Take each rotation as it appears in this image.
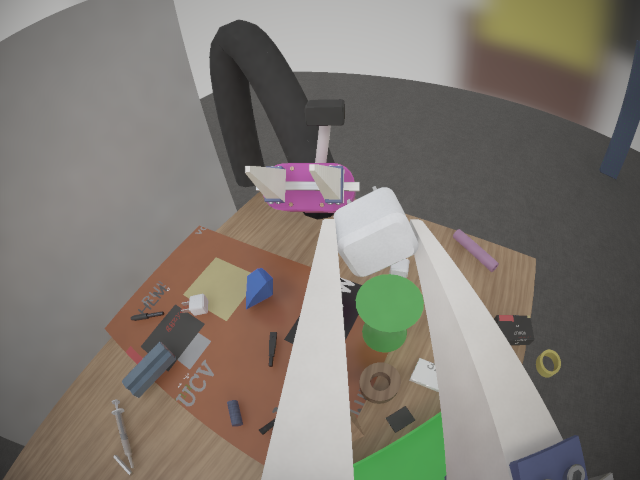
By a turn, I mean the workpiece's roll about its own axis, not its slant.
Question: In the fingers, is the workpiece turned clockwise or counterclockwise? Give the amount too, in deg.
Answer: 30.7° counterclockwise
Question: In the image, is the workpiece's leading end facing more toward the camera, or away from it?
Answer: Away
